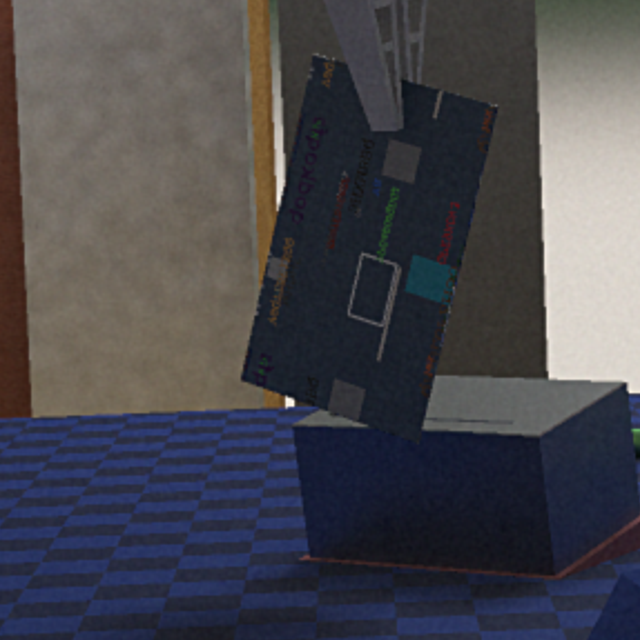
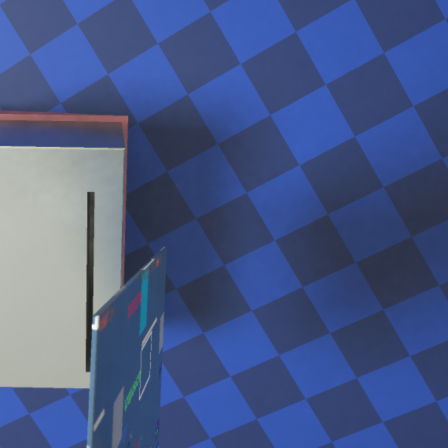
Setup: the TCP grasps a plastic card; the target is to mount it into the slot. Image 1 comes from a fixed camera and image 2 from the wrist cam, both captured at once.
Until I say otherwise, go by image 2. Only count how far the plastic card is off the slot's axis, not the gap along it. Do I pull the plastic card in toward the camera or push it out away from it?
Pull it in toward the camera, 15.6 mm.

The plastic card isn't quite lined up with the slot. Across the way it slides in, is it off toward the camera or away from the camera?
away

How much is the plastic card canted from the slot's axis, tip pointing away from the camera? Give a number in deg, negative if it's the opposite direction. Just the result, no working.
17

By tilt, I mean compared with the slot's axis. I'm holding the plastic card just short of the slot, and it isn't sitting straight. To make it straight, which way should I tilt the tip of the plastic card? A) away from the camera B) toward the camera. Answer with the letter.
B

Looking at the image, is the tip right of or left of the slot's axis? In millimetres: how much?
right, 18.7 mm

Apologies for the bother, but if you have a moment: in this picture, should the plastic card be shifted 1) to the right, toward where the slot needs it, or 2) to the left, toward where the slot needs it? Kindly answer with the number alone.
2

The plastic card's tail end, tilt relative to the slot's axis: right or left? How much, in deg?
left, 11°
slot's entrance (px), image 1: [419, 418]
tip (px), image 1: [327, 411]
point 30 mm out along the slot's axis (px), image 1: [405, 305]
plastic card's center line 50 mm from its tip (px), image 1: [371, 220]
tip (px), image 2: [161, 345]
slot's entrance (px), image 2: [89, 285]
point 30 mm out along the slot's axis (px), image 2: [86, 342]
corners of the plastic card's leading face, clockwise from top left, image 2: [163, 251], [166, 252], [158, 439], [155, 439]
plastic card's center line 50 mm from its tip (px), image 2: [130, 413]
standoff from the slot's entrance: 7.3 mm
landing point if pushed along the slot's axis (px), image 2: [158, 331]
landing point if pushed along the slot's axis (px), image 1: [331, 439]

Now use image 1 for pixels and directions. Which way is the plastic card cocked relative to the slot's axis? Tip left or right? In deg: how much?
left, 20°
